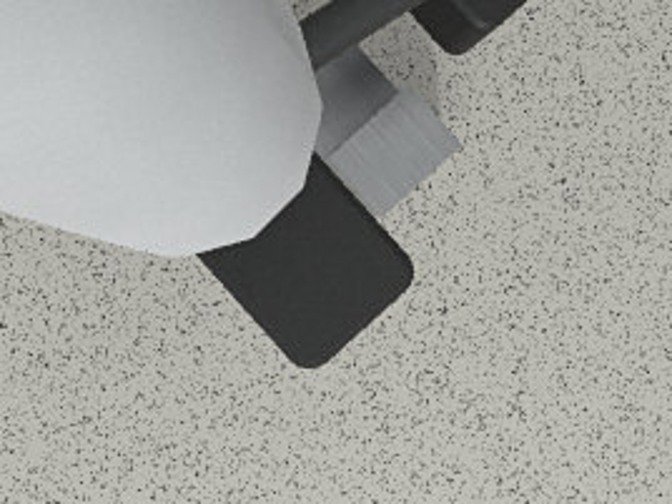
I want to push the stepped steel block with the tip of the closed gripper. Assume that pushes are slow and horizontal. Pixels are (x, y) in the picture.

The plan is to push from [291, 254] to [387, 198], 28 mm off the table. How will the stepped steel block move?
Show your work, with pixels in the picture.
In the picture, it goes mostly right.
The center of mass is at [368, 132].
The push's line passes below the center of mass.
Pushing right, below the center of mass, turns it counterclockwise.
Answer: It slides, and turns counterclockwise by about 20° (seen from above).
